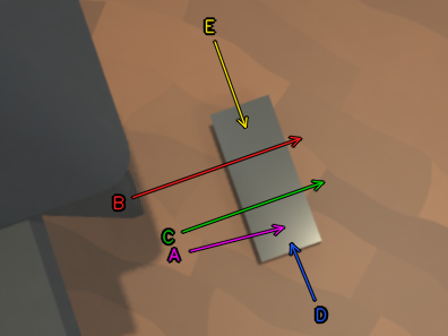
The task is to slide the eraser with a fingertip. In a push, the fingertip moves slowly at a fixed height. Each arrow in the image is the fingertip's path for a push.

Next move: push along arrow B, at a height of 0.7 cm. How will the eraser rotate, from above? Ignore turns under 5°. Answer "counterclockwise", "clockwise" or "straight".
clockwise

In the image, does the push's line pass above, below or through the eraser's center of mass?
Above it

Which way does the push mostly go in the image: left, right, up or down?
right
